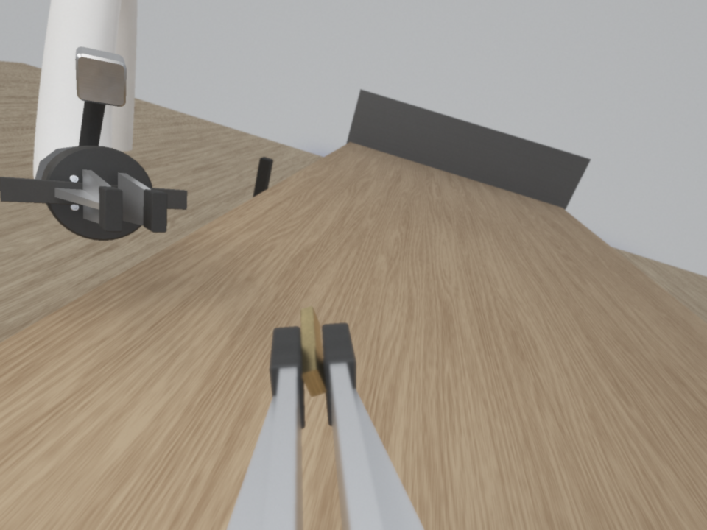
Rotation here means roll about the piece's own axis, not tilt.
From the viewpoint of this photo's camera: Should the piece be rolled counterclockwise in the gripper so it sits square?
No
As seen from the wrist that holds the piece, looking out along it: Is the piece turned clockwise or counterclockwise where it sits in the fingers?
Counterclockwise
